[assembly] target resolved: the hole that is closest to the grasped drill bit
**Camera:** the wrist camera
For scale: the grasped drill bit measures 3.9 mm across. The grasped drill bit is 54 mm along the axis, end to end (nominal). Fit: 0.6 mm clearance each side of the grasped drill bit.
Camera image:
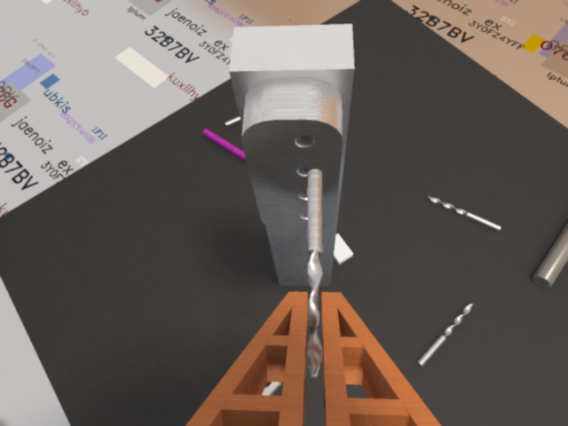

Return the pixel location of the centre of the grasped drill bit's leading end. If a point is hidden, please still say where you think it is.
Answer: (314, 172)

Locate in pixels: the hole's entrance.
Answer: (304, 141)

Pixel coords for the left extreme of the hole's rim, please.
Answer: (296, 141)

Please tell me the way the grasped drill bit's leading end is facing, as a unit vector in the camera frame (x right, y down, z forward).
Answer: [0.03, -0.90, 0.44]

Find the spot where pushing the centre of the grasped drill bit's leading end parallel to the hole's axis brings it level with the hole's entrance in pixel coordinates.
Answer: (314, 142)

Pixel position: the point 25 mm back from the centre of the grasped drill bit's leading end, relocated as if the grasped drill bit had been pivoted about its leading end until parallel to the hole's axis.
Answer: (314, 256)

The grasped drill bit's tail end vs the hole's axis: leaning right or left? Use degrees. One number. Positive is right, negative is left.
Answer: 0

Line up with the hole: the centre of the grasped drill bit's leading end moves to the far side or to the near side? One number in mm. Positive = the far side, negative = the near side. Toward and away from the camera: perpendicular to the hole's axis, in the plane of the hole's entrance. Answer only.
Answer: -0.4
